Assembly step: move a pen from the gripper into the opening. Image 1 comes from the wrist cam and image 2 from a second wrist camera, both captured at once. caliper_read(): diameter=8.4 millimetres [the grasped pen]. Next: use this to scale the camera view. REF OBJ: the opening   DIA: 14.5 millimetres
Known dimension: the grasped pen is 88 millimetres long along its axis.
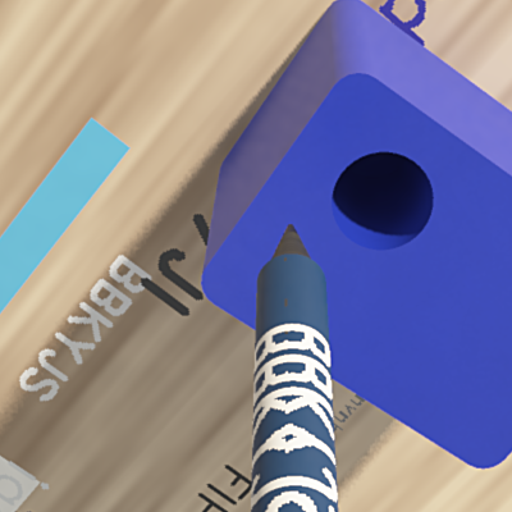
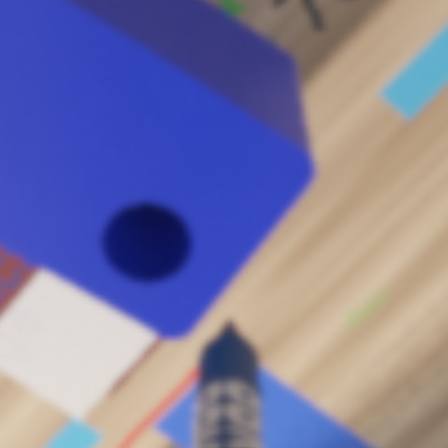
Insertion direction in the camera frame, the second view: [0.00, -0.62, 0.79]
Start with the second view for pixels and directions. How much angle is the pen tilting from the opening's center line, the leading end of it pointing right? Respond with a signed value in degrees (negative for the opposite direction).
+1
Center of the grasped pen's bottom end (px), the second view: (229, 320)
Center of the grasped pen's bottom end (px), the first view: (290, 226)
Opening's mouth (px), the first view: (382, 201)
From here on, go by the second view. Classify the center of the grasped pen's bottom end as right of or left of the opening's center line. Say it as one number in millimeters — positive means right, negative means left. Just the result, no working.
+13.0
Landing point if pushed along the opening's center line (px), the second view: (228, 261)
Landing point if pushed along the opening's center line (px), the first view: (291, 179)
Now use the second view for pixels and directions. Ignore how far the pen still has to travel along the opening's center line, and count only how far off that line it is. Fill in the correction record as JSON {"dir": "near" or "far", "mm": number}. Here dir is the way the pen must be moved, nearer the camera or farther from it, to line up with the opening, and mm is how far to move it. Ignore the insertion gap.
{"dir": "near", "mm": 2.5}
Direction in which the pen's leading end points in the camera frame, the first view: [-0.01, -0.63, 0.78]
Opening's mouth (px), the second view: (146, 243)
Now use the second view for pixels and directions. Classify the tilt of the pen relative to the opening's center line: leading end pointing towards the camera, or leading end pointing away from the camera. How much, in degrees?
Away, 8°
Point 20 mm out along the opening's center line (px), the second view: (140, 305)
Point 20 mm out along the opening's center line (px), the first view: (390, 254)
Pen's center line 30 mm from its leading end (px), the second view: (228, 412)
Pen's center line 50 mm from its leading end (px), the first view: (293, 468)
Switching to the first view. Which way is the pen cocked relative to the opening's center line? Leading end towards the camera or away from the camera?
Towards
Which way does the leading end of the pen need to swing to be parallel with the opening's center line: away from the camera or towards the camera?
Away
